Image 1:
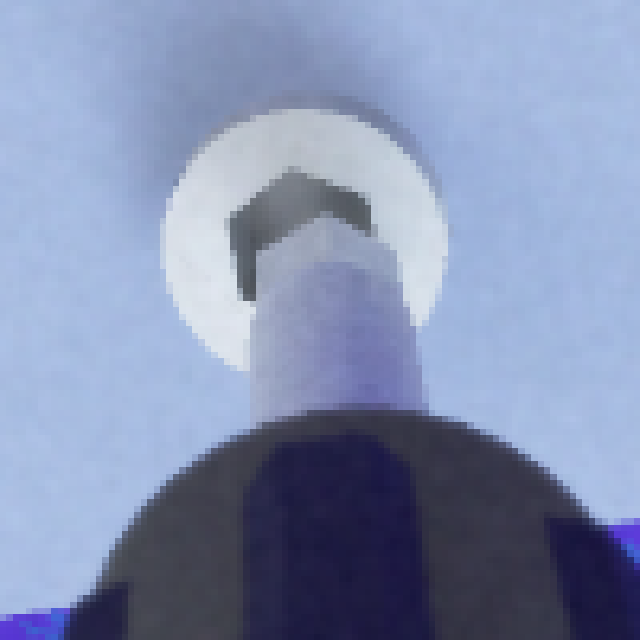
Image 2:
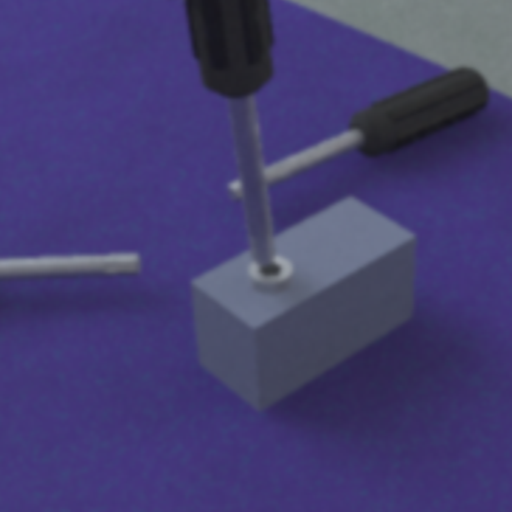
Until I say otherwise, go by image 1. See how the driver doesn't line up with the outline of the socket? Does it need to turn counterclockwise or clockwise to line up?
counterclockwise
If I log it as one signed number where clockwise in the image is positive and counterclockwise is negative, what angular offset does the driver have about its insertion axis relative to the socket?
9°
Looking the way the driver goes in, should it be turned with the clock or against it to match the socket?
Against it
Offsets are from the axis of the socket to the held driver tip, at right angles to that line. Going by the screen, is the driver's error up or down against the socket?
The error is down on the screen.
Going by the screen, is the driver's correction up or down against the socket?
The correction is up on the screen.
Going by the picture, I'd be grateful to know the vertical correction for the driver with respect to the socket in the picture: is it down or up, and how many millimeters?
Up, 1.1 mm
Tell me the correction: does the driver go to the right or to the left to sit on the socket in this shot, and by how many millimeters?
To the left, 1.1 millimeters
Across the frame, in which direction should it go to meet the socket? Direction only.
left
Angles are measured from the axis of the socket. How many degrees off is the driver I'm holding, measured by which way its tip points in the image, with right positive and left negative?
-4°
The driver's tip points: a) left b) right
a
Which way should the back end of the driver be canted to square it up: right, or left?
It should be canted left.
